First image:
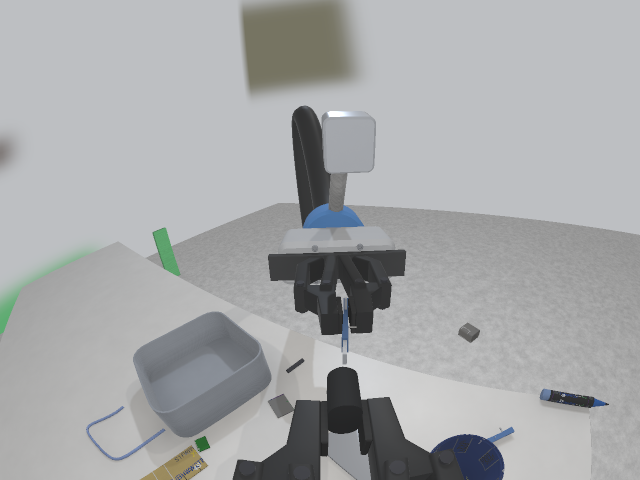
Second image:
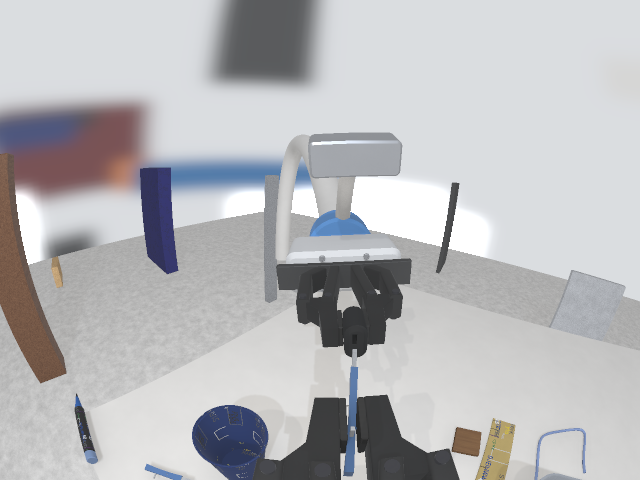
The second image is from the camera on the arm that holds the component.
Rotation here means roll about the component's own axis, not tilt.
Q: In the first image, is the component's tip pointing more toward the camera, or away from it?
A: Toward
